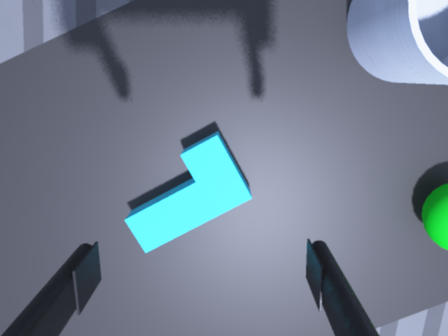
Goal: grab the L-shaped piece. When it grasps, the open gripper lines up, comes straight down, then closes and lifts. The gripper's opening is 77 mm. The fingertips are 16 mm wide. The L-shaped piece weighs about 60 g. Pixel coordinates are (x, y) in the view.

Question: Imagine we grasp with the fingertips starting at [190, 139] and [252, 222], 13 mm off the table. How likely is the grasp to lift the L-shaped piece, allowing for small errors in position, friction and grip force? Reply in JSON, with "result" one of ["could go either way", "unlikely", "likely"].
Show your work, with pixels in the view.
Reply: Way in: clear.
The fingers overlap it by 8 mm from their tips.
Width at the pads: 54 mm
Once gripped, the pads press on it about 10° from head-on.
Weight: about 60 g
Center of mass: [192, 195], 24 mm horizontally from the middle of where it's gripped
The pads can hold that.
Answer: {"result": "likely"}
